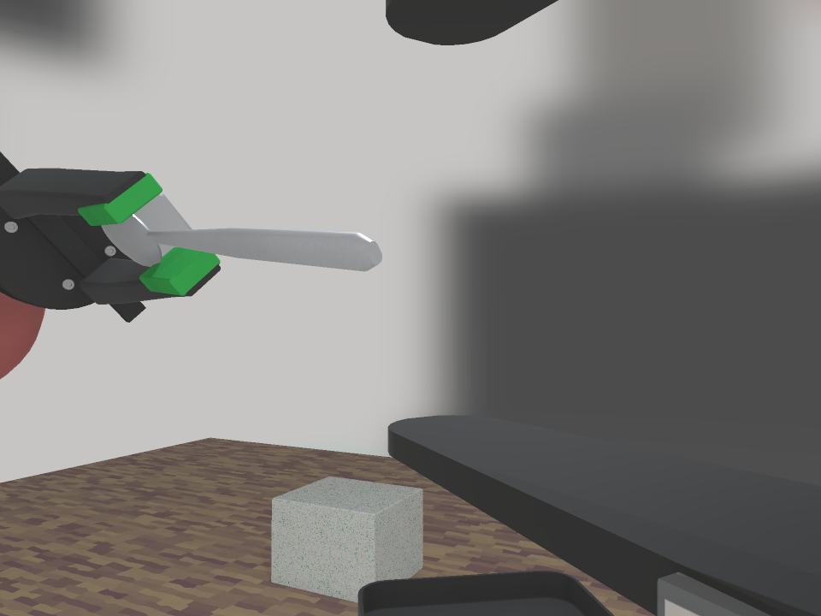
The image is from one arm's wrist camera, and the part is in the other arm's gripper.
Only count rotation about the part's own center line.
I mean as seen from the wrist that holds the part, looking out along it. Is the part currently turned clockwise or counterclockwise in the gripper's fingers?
counterclockwise
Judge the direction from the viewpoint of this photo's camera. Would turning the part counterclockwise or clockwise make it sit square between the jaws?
counterclockwise
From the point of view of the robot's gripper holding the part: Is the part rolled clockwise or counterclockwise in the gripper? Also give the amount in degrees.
6 degrees counterclockwise
